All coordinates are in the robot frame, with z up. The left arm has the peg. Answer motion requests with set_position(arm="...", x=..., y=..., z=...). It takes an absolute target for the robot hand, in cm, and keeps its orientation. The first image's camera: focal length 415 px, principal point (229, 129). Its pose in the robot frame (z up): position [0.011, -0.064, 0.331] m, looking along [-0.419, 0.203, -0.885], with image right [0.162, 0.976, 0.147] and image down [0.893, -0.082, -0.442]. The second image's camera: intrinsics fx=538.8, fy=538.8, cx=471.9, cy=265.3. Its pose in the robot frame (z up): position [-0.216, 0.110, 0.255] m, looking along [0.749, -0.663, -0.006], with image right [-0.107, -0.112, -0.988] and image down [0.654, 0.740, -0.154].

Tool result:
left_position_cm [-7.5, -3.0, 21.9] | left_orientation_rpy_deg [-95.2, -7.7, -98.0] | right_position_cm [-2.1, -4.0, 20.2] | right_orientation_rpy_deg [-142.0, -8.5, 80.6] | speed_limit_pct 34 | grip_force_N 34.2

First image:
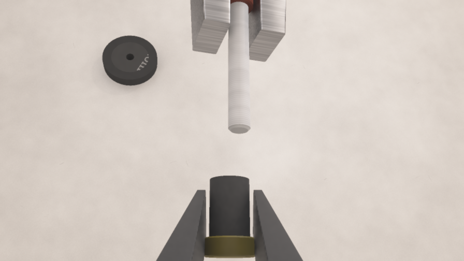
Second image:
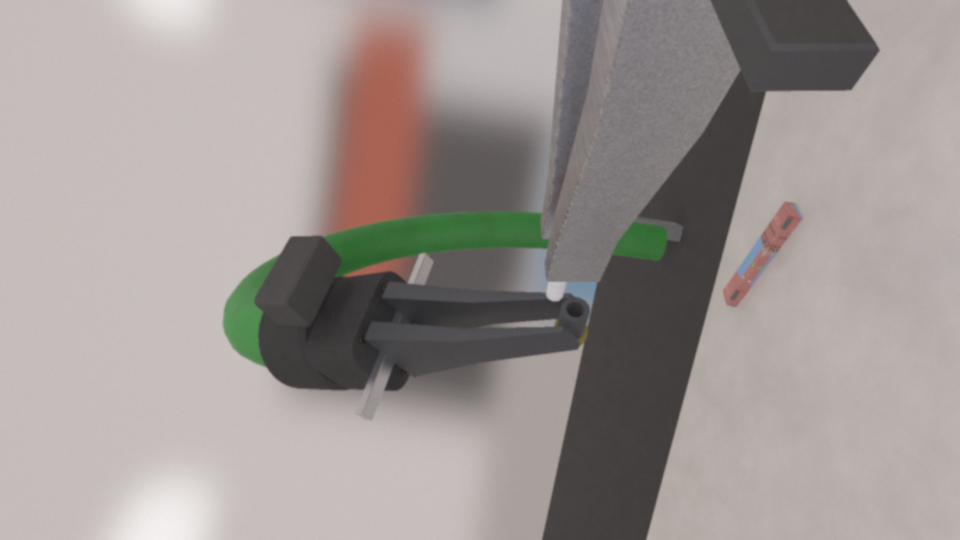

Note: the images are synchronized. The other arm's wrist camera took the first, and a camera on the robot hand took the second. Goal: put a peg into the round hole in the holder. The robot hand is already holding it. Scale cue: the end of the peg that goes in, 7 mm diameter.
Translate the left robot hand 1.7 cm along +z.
set_position(arm="left", x=-7.5, y=-3.0, z=23.6)
